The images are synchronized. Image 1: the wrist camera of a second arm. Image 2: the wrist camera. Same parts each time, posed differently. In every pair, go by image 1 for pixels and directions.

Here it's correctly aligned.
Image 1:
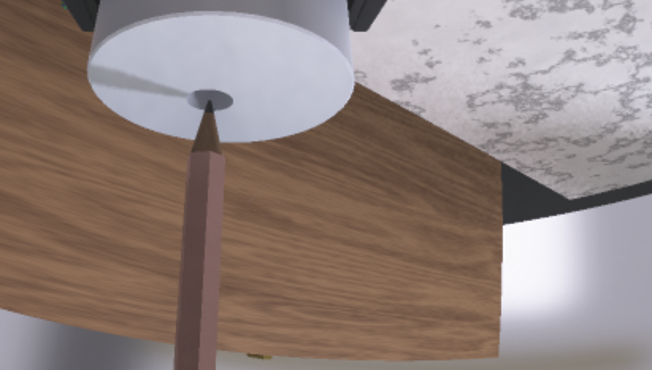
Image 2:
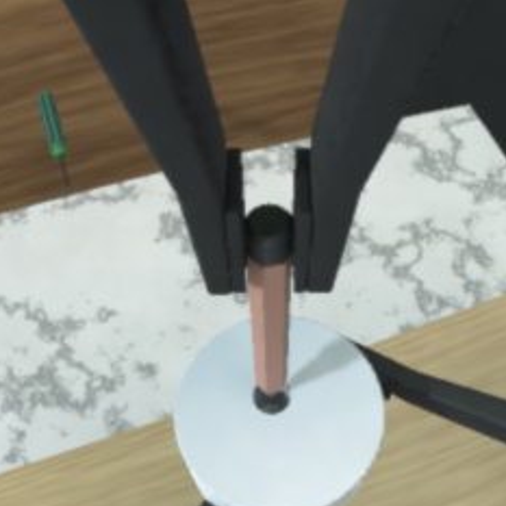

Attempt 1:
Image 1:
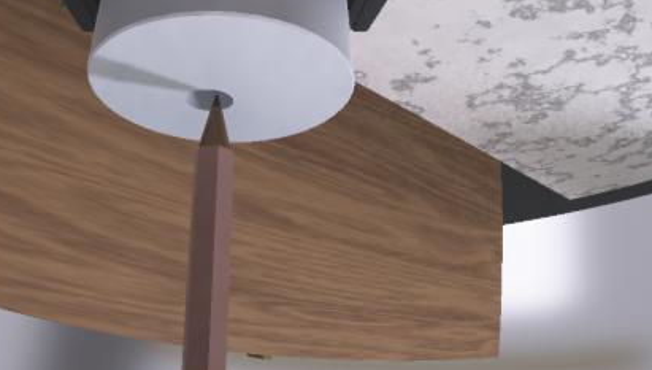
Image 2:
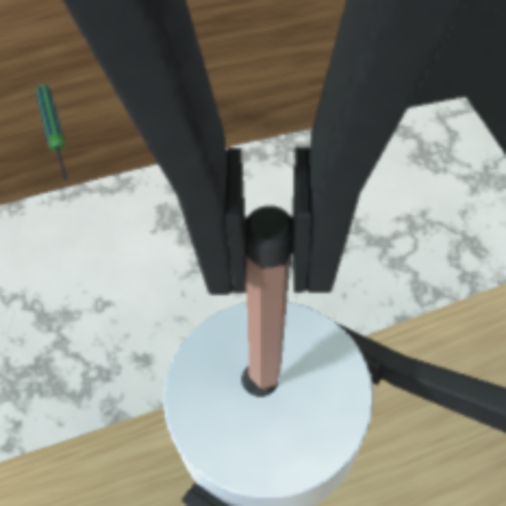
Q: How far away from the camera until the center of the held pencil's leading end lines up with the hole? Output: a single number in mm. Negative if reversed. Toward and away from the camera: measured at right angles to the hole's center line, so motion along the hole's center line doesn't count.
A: 2.6
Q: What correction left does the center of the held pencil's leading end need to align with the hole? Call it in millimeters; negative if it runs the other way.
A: 1.5
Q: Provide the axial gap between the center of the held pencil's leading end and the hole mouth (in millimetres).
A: 0.2

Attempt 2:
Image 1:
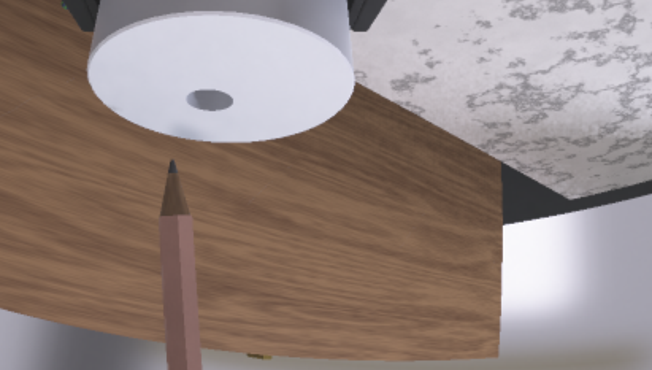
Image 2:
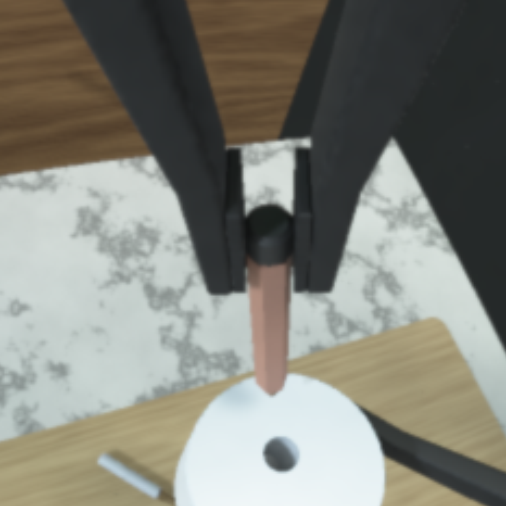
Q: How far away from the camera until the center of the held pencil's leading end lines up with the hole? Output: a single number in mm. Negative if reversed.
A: -12.1
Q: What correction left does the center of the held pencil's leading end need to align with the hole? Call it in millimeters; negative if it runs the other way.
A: -7.1
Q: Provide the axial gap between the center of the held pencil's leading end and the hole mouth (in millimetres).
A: 9.5

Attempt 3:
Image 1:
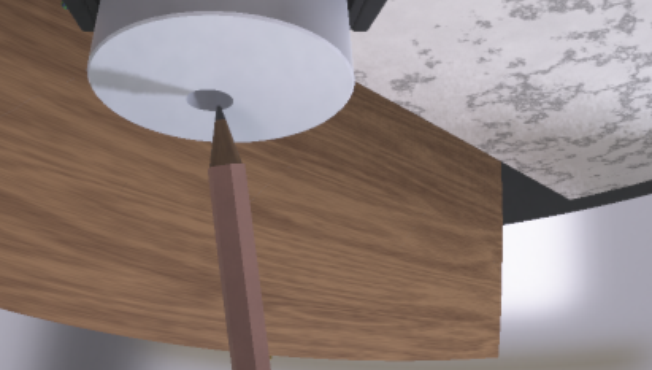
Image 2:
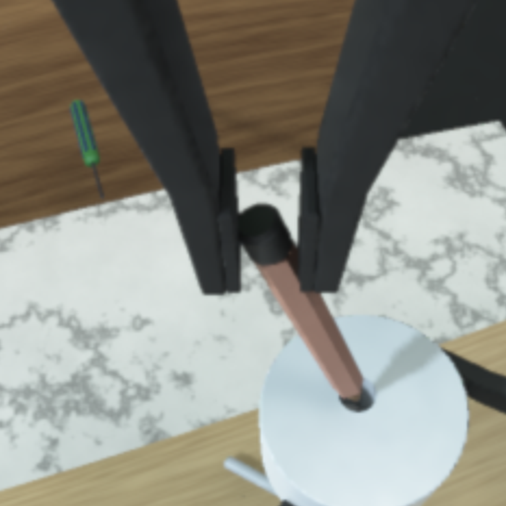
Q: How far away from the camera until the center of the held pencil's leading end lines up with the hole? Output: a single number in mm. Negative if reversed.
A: 1.4
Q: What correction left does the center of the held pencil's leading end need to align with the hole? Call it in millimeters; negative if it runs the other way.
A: 1.9
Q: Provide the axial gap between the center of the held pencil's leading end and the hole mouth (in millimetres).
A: 1.8

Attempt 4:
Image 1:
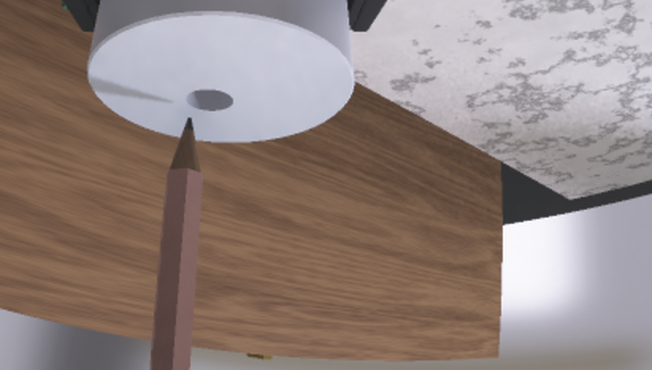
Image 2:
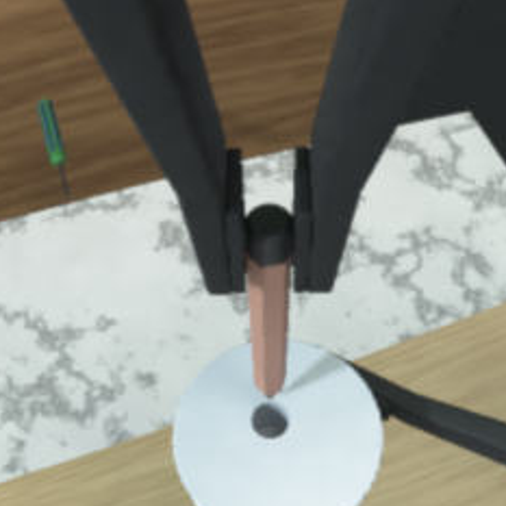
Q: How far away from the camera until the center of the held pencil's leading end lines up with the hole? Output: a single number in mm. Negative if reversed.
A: -3.3
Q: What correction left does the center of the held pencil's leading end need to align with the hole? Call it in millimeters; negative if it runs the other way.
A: -4.0
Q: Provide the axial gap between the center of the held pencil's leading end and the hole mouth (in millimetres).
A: 2.9
